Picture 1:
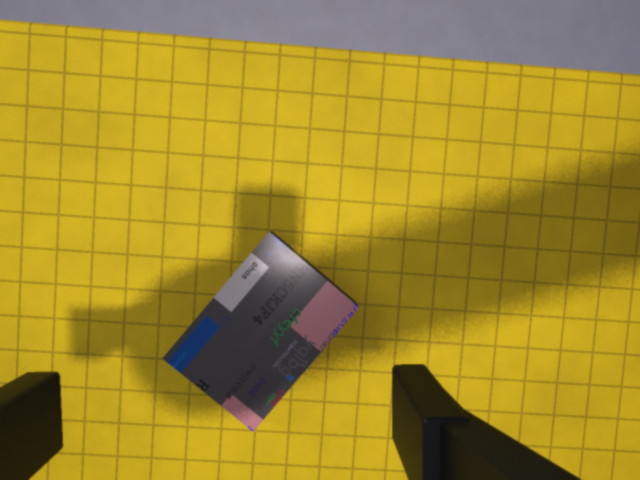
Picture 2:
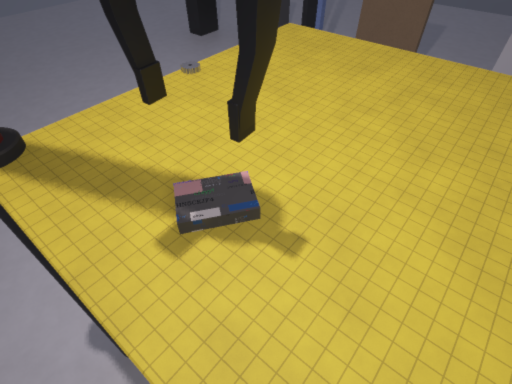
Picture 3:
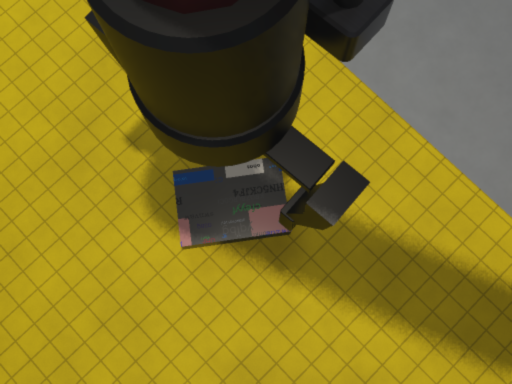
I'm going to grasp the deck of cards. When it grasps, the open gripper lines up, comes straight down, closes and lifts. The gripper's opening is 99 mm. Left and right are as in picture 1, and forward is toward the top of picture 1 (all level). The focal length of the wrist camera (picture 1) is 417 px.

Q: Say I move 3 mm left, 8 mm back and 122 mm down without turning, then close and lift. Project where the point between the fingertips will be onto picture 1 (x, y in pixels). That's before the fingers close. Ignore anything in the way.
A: (263, 327)

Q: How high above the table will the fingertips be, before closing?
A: 6 mm

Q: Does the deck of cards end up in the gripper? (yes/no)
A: no

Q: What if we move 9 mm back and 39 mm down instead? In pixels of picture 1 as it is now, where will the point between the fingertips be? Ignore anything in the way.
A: (247, 384)

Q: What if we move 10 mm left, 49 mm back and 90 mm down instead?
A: (243, 420)

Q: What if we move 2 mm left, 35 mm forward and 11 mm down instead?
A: (229, 286)

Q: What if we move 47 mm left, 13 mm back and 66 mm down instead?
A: (152, 371)

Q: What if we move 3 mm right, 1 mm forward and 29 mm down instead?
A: (250, 368)

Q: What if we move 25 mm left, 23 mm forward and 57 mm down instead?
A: (194, 297)

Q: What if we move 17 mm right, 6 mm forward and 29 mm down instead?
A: (290, 354)
